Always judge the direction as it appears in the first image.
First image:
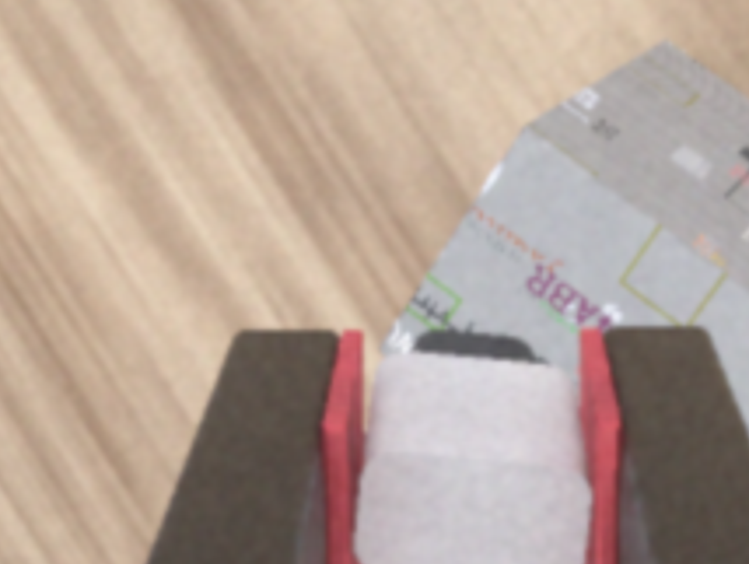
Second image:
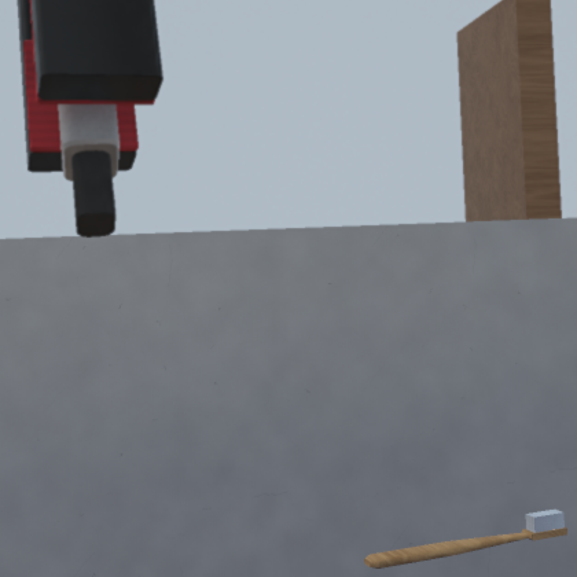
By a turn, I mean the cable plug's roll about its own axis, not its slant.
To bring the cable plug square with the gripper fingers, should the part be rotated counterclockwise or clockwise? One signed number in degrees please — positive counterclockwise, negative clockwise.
6
